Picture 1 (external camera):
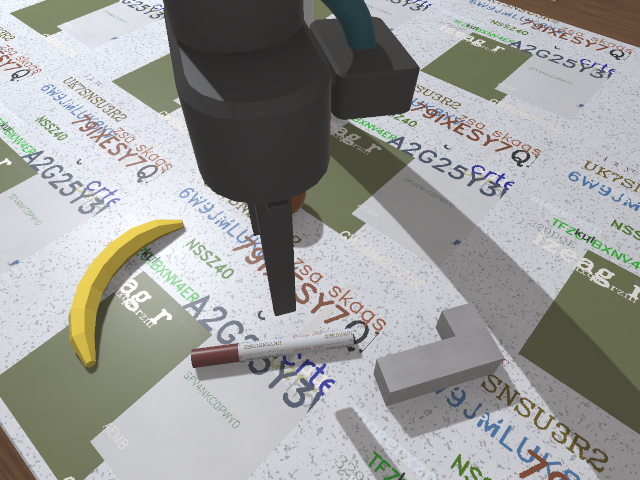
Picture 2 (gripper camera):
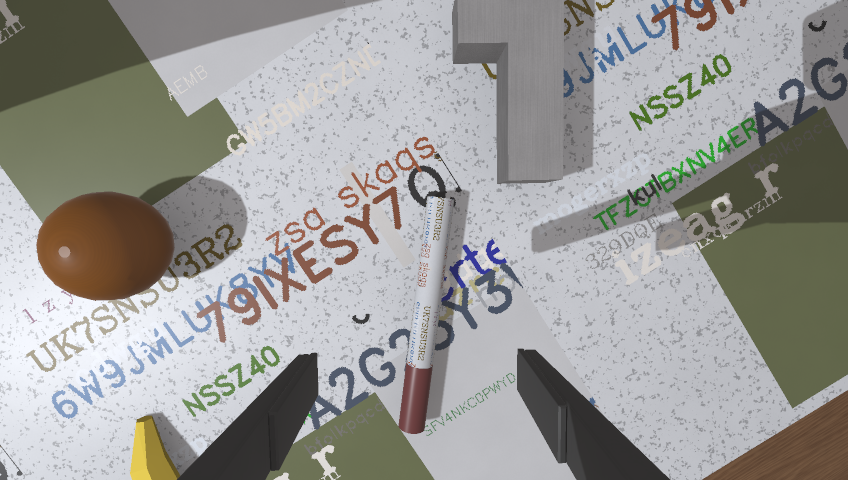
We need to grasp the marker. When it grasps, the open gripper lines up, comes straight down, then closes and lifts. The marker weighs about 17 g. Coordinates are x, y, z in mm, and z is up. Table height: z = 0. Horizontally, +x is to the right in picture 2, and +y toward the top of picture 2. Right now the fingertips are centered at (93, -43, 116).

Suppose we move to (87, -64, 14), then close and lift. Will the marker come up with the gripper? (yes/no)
no

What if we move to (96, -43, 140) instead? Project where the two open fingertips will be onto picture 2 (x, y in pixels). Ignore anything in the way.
(311, 407) and (549, 401)

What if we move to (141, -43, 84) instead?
(454, 340) and (612, 337)
